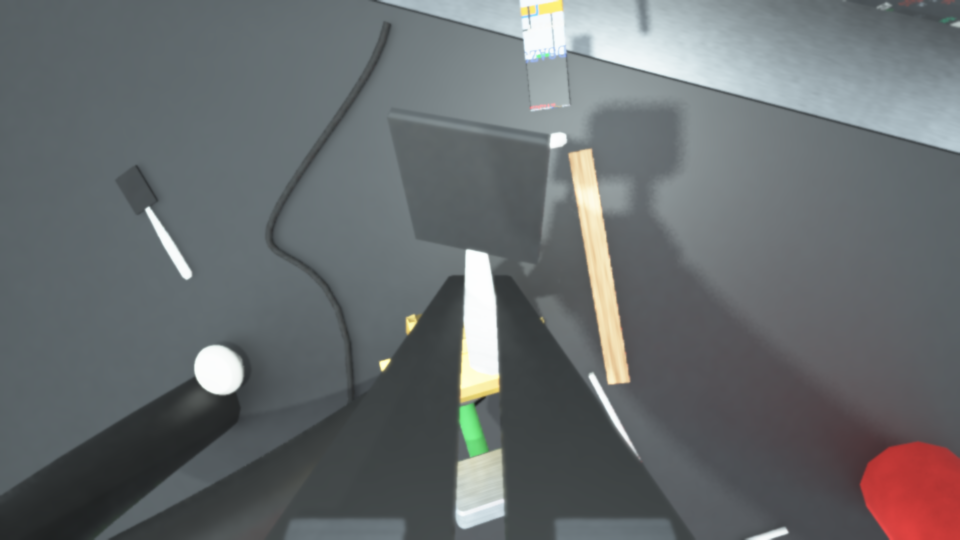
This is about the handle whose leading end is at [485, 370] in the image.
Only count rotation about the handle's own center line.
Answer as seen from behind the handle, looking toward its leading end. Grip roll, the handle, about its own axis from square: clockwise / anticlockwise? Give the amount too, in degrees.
clockwise, 16 degrees
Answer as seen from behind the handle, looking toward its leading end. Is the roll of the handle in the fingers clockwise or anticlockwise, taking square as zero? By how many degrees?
clockwise, 16 degrees
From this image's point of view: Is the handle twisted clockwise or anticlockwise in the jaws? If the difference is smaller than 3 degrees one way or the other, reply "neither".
clockwise
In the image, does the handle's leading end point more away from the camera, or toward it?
away
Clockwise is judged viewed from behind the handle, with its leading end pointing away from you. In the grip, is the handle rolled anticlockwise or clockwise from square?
clockwise
